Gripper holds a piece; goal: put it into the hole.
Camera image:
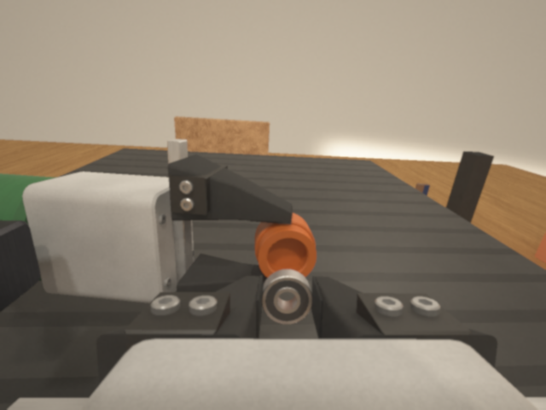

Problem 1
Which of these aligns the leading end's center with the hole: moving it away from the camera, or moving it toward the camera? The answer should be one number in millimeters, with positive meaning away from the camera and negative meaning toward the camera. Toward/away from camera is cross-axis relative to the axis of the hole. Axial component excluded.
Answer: -1

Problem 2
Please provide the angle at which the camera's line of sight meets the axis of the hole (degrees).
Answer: 29 degrees

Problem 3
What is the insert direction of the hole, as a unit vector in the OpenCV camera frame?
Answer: [-0.10, -0.30, 0.95]

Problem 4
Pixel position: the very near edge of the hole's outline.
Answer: [283, 239]

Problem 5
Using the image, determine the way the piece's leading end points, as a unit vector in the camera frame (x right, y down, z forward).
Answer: [-0.01, -0.12, 0.99]

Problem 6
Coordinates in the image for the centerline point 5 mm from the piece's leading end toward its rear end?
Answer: [286, 298]

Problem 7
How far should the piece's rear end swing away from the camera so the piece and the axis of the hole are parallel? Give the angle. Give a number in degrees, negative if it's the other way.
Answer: +11

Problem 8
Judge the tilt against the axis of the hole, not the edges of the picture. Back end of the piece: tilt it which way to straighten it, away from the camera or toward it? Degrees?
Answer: Away from the camera, 11°

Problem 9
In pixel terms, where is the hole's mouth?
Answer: [287, 257]

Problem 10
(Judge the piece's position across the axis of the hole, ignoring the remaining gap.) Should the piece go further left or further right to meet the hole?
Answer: right

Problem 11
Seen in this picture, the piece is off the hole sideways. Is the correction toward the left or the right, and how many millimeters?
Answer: Toward the right, 4 mm

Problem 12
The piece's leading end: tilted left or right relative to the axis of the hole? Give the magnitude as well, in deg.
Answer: Right, 3 degrees

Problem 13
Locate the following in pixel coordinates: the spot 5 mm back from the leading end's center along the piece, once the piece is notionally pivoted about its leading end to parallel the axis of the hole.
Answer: [287, 300]

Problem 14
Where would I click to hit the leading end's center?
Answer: [286, 292]

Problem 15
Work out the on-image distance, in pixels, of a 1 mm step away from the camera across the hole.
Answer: 1.8

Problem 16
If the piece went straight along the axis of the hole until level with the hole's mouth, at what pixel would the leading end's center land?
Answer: [280, 262]
